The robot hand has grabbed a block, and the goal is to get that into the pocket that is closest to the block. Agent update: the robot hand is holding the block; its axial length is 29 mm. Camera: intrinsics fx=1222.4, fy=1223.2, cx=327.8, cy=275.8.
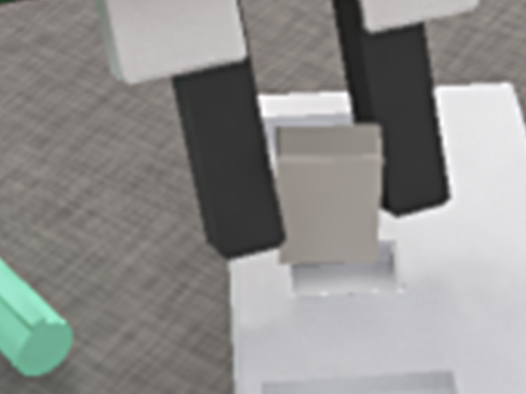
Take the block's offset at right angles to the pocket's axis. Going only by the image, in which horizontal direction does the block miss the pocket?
Leftward
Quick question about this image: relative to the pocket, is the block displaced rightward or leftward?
It's displaced leftward.
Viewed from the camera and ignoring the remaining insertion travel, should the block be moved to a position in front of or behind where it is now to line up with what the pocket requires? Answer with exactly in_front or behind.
behind
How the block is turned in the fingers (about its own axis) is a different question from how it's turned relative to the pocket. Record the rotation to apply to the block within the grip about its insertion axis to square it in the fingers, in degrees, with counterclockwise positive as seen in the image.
+19°
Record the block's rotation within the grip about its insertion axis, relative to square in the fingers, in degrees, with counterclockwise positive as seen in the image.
-19°
